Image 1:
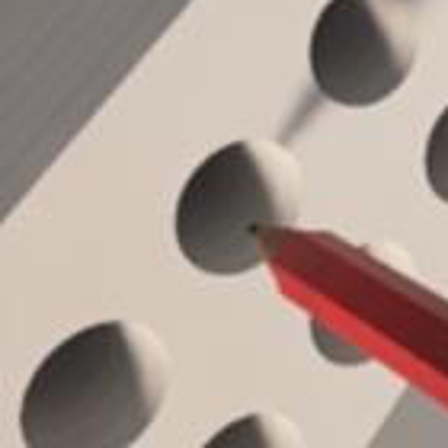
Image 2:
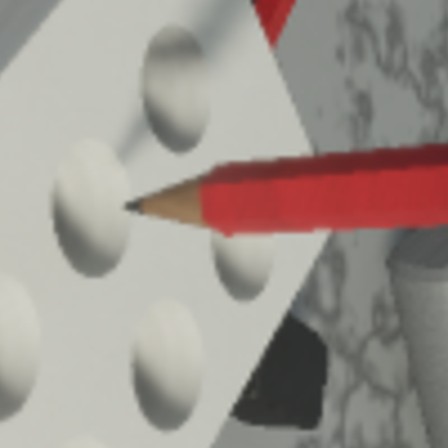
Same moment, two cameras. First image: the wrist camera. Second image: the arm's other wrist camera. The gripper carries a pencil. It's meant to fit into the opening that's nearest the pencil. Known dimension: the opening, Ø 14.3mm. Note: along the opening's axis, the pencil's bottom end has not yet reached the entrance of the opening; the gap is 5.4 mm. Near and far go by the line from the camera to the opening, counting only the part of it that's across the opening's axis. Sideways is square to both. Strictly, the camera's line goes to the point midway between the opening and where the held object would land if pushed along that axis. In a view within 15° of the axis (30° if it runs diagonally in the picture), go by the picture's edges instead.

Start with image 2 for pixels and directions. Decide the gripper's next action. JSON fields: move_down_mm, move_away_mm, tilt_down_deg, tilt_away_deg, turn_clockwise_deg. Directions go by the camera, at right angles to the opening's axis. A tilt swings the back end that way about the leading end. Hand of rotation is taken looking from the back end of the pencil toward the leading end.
{"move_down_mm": 0.0, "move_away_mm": 2.1, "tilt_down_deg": 1, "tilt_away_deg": 6, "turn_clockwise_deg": 0}
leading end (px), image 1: (250,227)
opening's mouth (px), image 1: (241,207)
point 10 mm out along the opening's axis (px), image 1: (295,232)
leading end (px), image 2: (125,206)
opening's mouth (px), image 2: (93,208)
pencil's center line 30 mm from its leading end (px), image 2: (385,187)
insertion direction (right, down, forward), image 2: [-0.77, 0.06, 0.63]
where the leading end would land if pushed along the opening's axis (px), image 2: (81,208)
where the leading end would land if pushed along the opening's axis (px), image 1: (222,214)
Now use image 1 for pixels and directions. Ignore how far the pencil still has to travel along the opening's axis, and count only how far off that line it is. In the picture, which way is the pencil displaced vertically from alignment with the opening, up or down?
Down
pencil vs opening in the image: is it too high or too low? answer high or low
low
